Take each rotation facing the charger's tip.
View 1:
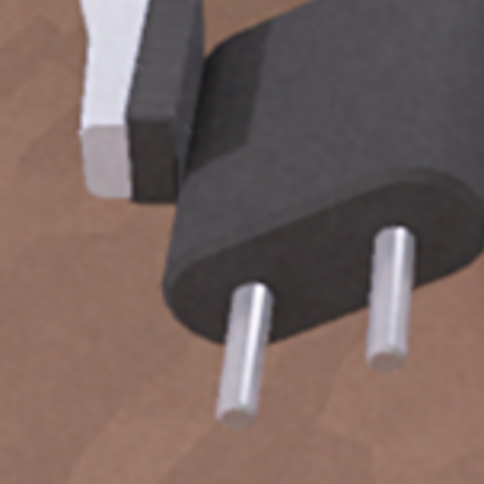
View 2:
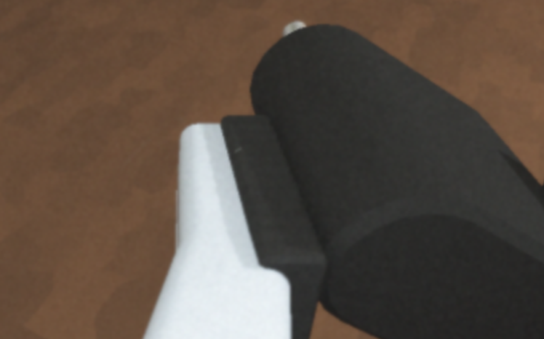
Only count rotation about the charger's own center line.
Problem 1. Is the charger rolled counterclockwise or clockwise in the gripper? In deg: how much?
Counterclockwise, 31°

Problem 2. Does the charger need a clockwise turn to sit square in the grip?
Yes

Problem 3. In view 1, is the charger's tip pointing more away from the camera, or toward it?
Toward
